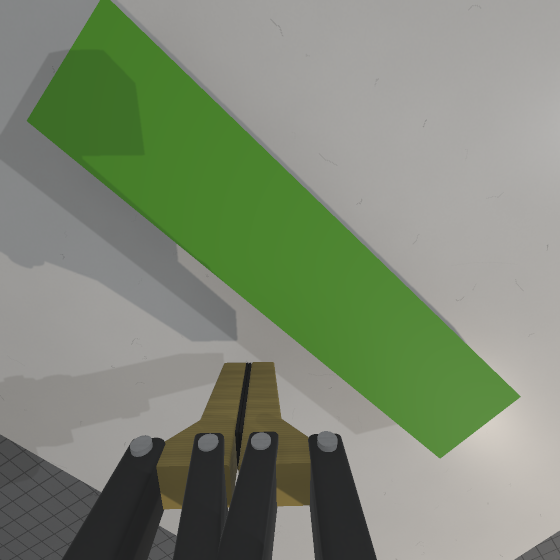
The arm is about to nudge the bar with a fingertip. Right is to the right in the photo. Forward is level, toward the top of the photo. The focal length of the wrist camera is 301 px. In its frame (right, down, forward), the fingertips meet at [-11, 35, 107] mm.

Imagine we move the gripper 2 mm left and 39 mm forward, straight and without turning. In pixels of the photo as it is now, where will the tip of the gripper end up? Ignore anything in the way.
[240, 271]

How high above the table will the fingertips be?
15 mm

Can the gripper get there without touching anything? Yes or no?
No

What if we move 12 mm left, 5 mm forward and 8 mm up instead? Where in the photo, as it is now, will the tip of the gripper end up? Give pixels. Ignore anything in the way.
[210, 378]

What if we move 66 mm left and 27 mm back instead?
[76, 441]
